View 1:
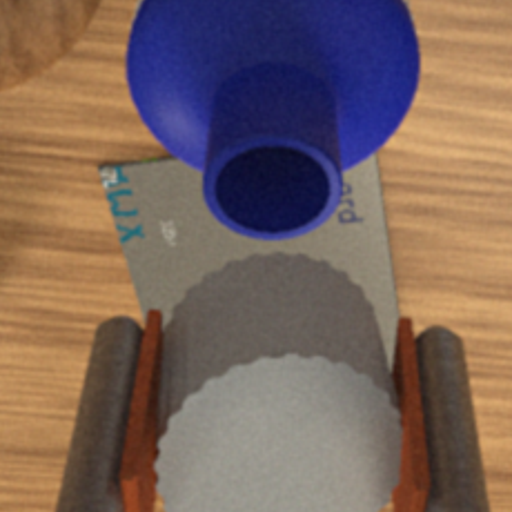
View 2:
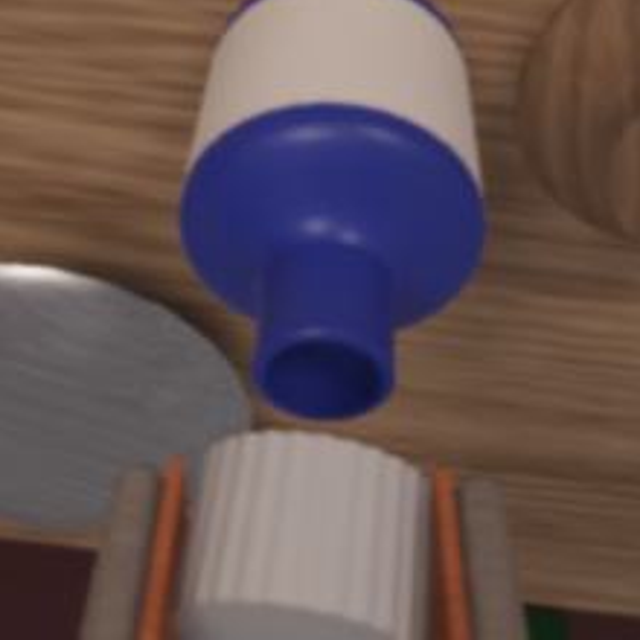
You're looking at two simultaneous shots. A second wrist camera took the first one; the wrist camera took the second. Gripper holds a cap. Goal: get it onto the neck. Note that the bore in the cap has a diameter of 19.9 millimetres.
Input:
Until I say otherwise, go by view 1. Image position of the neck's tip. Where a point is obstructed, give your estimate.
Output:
(272, 190)
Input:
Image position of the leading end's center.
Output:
(271, 347)
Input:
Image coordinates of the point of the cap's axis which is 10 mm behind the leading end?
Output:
(278, 423)
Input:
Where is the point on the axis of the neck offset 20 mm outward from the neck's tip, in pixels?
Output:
(271, 332)
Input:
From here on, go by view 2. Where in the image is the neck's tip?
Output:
(323, 379)
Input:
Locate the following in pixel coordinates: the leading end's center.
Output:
(317, 483)
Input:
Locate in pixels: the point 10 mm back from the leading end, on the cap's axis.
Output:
(303, 592)
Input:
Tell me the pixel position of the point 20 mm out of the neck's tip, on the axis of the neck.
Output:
(314, 548)
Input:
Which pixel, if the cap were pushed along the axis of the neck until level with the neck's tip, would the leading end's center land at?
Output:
(324, 346)
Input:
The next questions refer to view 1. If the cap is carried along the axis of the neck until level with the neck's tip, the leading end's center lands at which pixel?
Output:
(271, 228)
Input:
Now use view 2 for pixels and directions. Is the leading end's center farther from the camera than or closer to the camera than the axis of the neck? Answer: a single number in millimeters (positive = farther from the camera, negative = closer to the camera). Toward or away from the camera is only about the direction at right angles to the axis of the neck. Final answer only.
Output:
-7
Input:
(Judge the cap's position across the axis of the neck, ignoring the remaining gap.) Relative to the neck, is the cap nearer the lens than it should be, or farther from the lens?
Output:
Nearer
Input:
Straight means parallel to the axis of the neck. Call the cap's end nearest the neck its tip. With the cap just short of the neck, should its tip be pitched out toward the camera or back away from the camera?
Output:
Back away from the camera
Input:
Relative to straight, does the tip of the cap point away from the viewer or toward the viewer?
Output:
toward
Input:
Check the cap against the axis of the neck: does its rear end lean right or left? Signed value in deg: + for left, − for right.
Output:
4.6
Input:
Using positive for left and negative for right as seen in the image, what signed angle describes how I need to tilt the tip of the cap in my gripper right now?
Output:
4.6°
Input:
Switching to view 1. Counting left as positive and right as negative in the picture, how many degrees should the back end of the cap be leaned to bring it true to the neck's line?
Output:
4.8°
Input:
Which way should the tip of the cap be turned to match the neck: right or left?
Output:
Right
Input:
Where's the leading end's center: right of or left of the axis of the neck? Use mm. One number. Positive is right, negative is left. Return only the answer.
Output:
0
